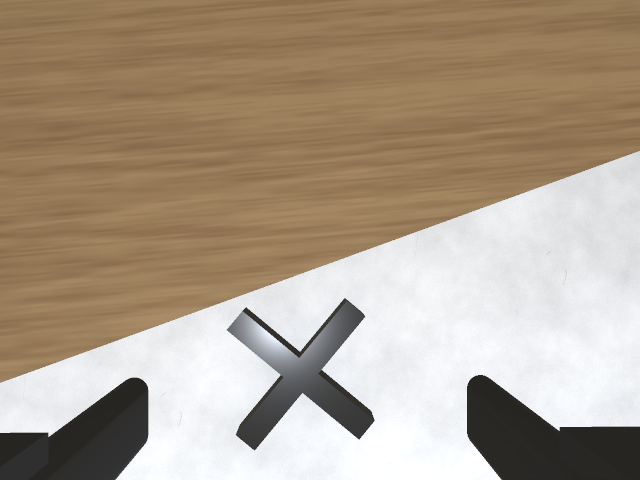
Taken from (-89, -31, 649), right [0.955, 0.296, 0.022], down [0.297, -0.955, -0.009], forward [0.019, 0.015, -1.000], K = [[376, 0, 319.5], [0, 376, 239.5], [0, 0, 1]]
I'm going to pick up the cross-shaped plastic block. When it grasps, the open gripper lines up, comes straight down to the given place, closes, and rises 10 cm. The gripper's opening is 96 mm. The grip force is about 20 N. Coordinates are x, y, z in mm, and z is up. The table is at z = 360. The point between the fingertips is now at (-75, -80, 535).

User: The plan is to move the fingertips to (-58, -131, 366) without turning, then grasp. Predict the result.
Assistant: It's held firmly, and lifts cleanly.

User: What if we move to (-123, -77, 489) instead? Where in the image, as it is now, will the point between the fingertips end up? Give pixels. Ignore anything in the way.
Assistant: (203, 321)

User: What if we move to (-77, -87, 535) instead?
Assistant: (297, 431)
